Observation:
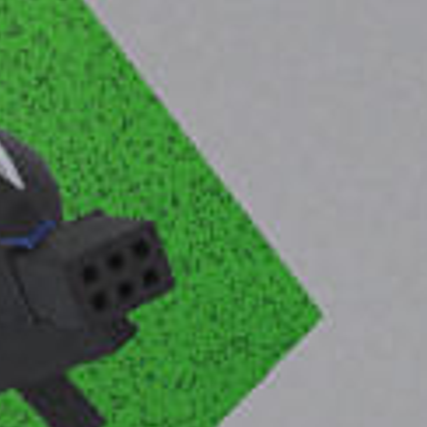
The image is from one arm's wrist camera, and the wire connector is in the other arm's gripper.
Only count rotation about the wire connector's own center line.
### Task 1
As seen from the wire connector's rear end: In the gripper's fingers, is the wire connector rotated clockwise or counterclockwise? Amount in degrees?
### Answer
counterclockwise, 19 degrees
